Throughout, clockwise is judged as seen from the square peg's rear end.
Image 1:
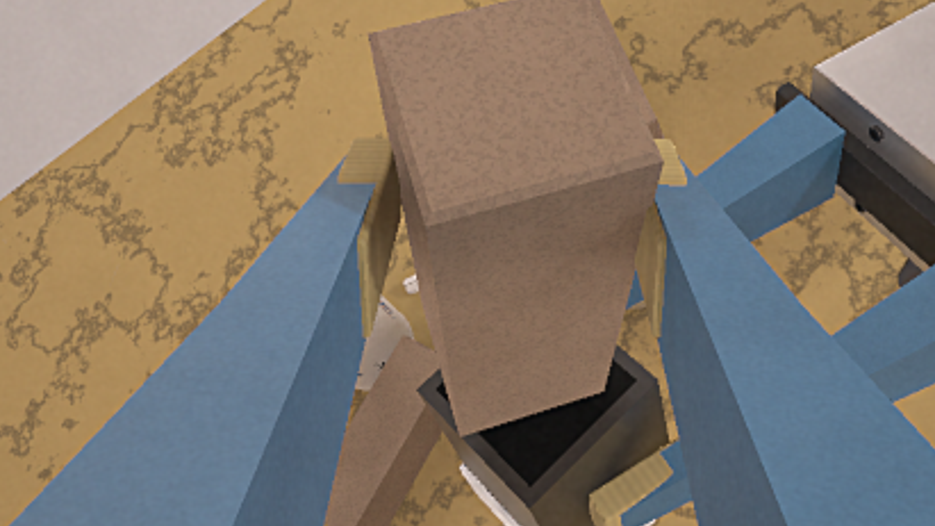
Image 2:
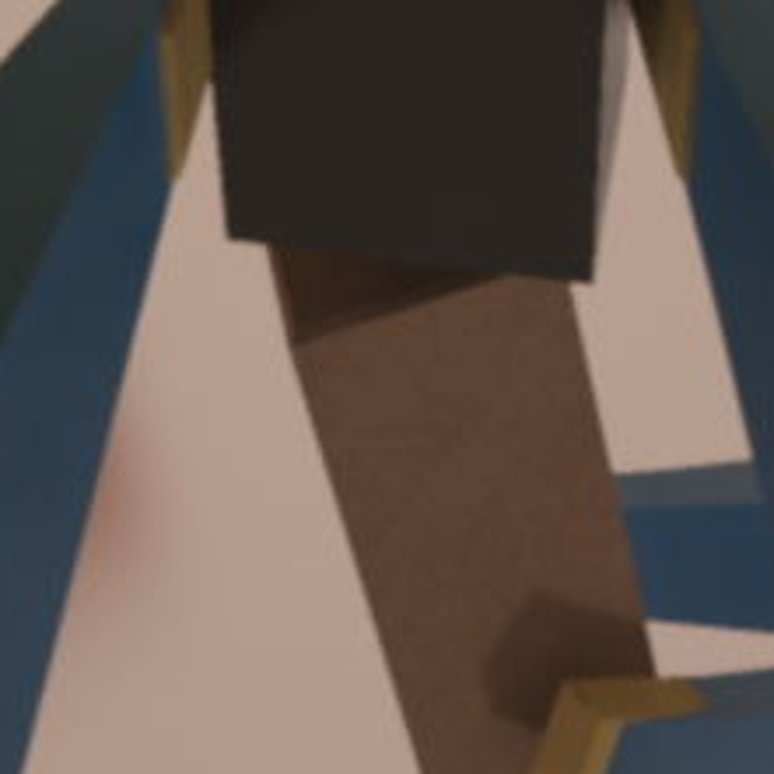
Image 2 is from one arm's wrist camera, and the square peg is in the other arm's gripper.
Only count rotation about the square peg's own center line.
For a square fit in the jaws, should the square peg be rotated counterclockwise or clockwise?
clockwise
